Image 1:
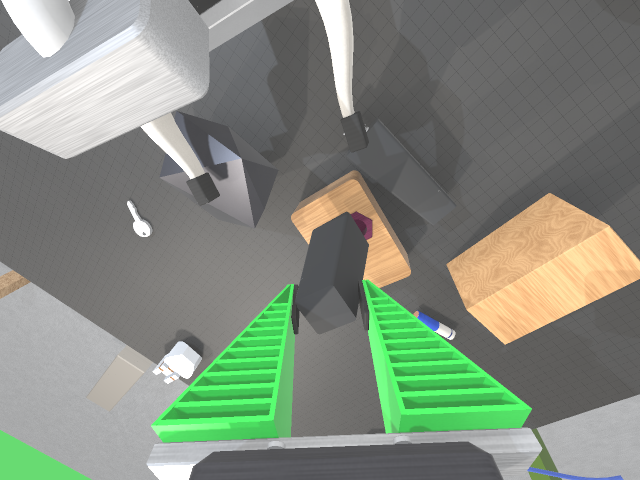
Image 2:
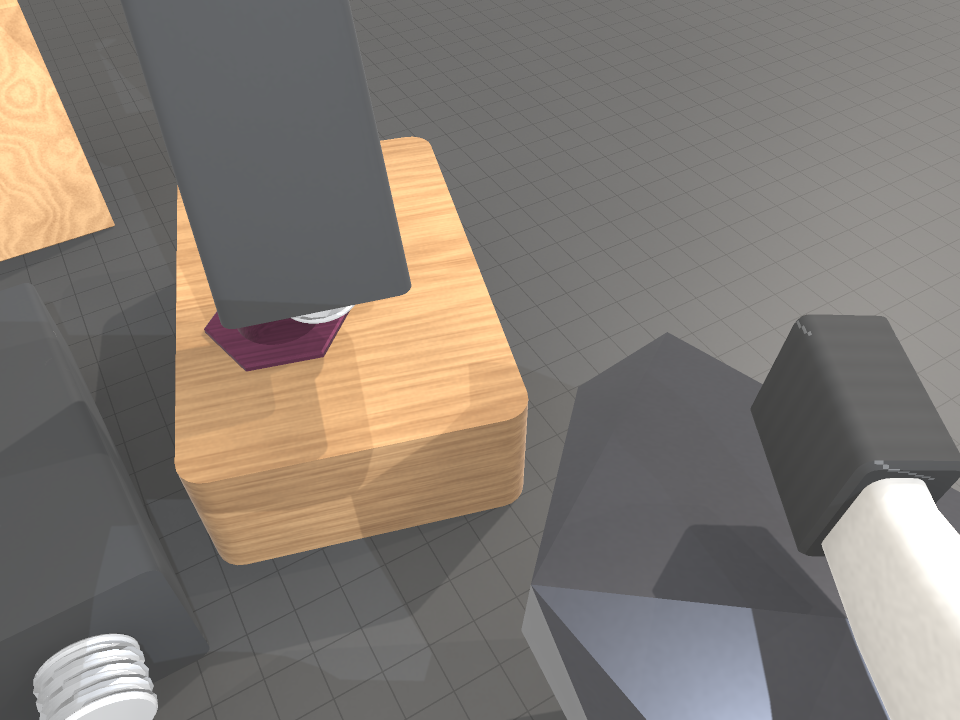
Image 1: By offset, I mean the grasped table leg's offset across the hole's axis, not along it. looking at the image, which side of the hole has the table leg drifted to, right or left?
left
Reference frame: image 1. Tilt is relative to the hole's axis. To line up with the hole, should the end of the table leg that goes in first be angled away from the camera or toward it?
toward
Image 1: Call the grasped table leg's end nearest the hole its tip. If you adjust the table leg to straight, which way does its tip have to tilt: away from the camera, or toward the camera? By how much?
Toward the camera, 3 degrees
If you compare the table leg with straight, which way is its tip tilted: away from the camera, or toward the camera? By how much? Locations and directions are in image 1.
Away from the camera, 3 degrees
